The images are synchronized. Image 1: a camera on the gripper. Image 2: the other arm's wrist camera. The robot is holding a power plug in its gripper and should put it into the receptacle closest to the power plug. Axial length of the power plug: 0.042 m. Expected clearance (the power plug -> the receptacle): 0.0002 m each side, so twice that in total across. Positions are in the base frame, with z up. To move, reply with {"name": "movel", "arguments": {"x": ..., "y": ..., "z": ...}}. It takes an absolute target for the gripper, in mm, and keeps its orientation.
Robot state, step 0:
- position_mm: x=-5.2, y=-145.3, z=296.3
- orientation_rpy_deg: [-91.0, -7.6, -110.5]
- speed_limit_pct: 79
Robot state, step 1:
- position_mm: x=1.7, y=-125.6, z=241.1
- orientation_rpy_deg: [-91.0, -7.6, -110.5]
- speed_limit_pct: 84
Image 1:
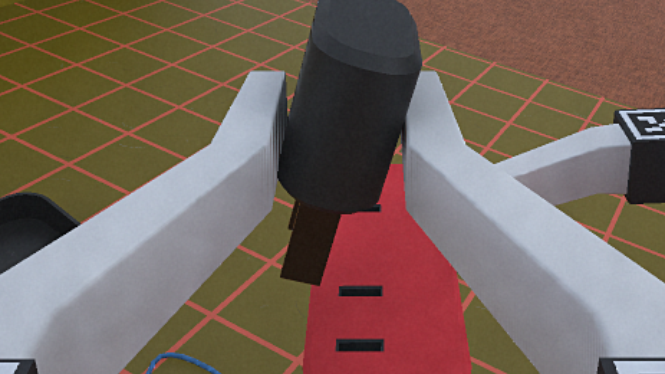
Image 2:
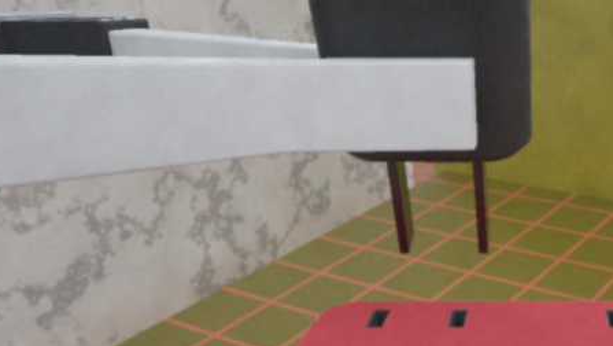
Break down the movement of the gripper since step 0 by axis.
x=6.9, y=19.7, z=-55.2
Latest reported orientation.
[-91.0, -7.6, -110.5]
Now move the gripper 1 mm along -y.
{"name": "movel", "arguments": {"x": 1.7, "y": -126.6, "z": 241.1}}
